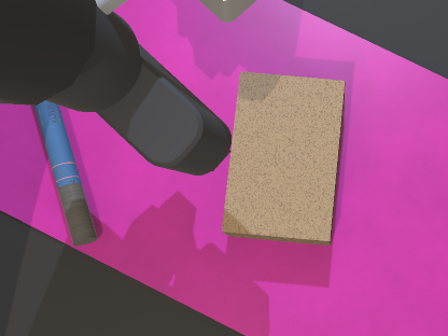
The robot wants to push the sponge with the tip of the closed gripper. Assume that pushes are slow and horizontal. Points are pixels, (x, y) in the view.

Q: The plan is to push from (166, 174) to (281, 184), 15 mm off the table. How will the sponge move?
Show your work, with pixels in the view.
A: In the view, it goes mostly right.
The center of mass is at (286, 160).
The push's line passes below the center of mass.
Pushing right, below the center of mass, turns it counterclockwise.
Answer: It slides, and turns counterclockwise by about 35° (seen from above).
